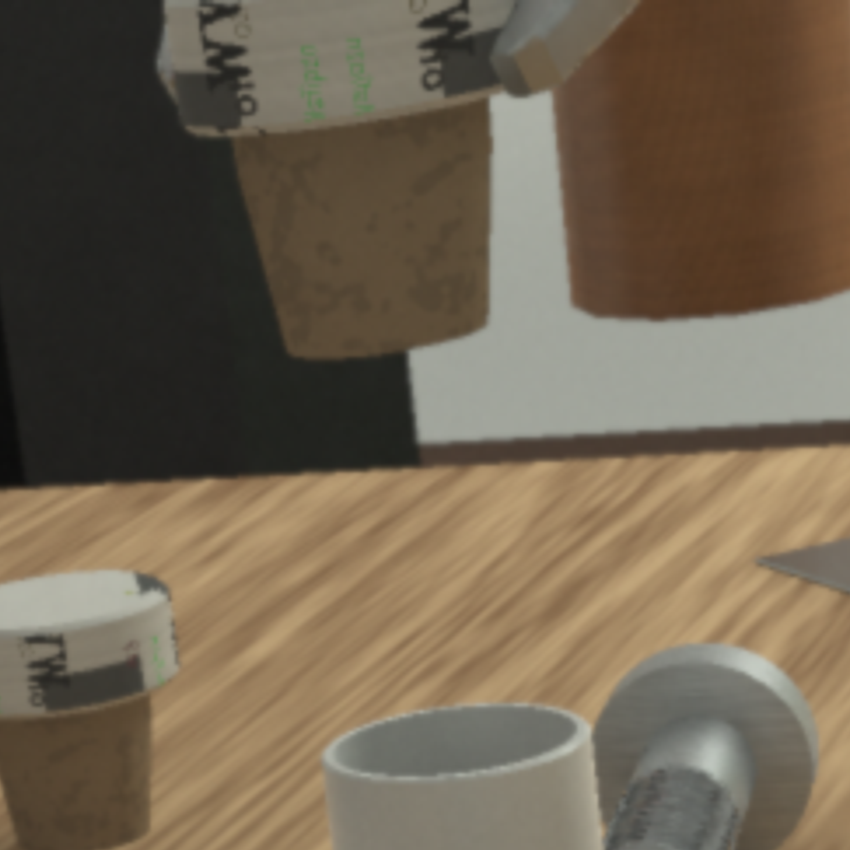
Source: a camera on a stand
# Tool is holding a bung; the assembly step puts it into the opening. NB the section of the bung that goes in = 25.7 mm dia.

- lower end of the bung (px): (387, 336)
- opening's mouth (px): (454, 740)
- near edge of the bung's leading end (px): (389, 353)
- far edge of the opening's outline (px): (450, 708)
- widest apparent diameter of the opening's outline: 245 px
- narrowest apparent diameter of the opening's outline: 65 px
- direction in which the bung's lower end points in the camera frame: [0.16, 0.95, 0.27]
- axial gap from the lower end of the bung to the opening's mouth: 44.4 mm
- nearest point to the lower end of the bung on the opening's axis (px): (406, 328)
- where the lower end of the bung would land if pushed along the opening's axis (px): (435, 751)

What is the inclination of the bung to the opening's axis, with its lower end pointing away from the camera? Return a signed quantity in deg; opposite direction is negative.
0

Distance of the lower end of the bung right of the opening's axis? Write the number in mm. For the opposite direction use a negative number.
-2.1

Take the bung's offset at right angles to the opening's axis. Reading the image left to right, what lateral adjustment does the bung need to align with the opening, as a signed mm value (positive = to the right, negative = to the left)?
+2.1 mm

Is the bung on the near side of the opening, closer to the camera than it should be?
Yes

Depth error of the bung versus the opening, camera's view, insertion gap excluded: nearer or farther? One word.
nearer
